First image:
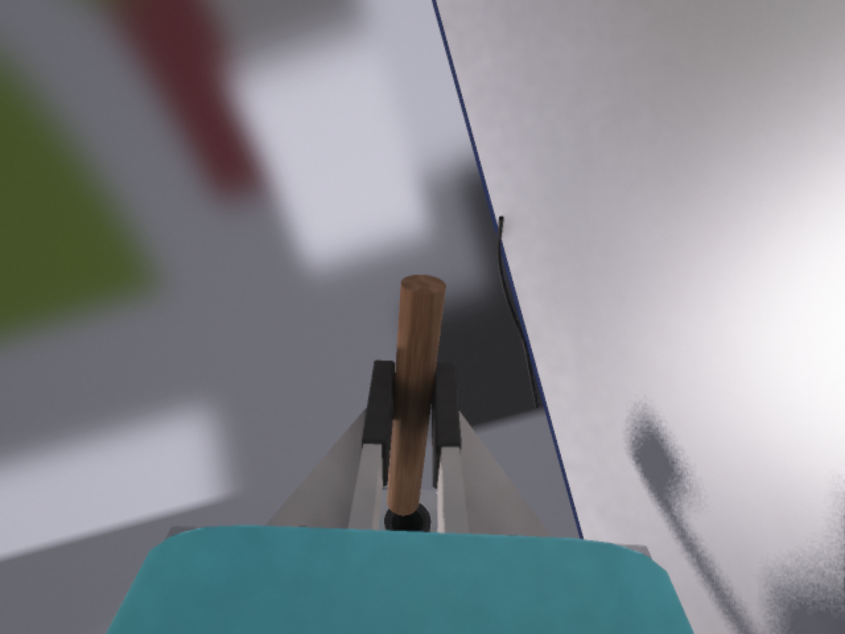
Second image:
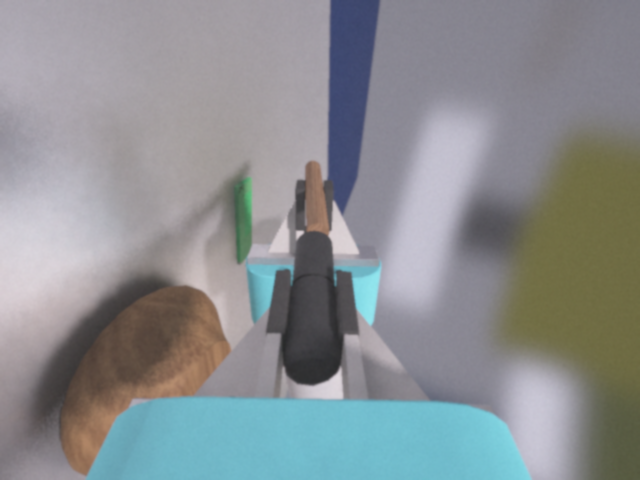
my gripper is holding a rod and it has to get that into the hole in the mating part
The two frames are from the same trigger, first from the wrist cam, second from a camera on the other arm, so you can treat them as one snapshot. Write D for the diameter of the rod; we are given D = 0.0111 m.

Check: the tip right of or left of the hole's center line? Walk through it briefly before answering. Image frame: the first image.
Tip at (403, 500), hole at (407, 520)
Gap along the axis ≈ 12.0 mm
Pushed straight in, it lands at (402, 523)
Its miss has a component of 5.0 px left
Scale that way ≈ 2.79 px/mm
Offset = 5.0 / 2.79 = 1.8 mm
Answer: left
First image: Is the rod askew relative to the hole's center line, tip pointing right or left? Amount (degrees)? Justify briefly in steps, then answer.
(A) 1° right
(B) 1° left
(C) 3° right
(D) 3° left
Tip at (403, 500)
50 mm back along its center line: (413, 386)
If it were straight, that would be at (406, 384)
The difference has a component of 7.9 px right
At about 3.51 px/mm, that's 7.9 / 3.51 = 2.3 mm
Its back end leans asin(2.3 / 50) = 3° that way, so its tip points left
Answer: D
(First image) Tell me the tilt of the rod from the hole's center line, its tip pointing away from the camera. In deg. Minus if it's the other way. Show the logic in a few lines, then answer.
Tip at (403, 500)
50 mm back along its center line: (413, 386)
If it were straight, that would be at (406, 384)
The difference has a component of 2.0 px closer to the camera
At about 2.2 px/mm, that's 2.0 / 2.2 = 0.9 mm
Its back end leans asin(0.9 / 50) = 1° that way, so its tip points farther from the camera
Answer: 1
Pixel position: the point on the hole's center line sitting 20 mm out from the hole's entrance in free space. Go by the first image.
(408, 482)
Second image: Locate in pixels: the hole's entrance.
(314, 245)
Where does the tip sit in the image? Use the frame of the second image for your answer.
(318, 232)
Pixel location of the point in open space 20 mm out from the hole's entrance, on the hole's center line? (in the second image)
(314, 222)
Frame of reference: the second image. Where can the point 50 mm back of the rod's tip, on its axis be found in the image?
(314, 188)
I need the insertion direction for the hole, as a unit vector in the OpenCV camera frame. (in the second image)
[-0.01, 0.58, -0.81]
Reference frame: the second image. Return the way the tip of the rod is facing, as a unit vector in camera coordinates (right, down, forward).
[0.03, 0.57, -0.82]
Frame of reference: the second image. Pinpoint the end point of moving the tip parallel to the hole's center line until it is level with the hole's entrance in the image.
(318, 248)
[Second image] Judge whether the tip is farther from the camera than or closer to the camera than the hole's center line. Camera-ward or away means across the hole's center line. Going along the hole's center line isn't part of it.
farther
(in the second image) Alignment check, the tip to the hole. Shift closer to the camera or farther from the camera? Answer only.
closer
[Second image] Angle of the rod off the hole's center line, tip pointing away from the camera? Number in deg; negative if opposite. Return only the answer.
-1
